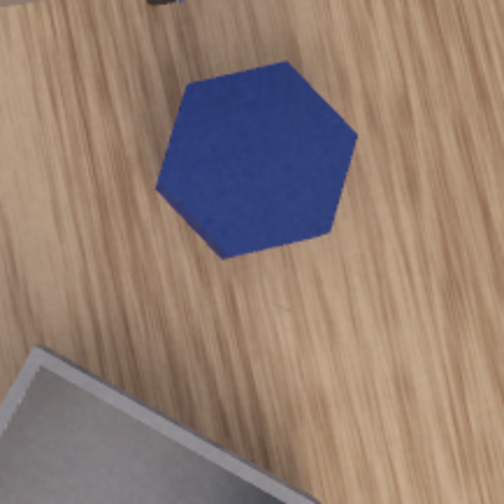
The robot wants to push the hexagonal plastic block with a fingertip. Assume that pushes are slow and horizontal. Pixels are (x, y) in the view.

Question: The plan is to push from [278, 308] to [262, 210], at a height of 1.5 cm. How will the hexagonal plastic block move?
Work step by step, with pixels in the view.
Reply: In the view, it goes mostly up.
The center of mass is at [253, 162].
The push's line passes through the center of mass.
Pushing up, through the center of mass, slides it with almost no turn.
Answer: It slides along with almost no turn.
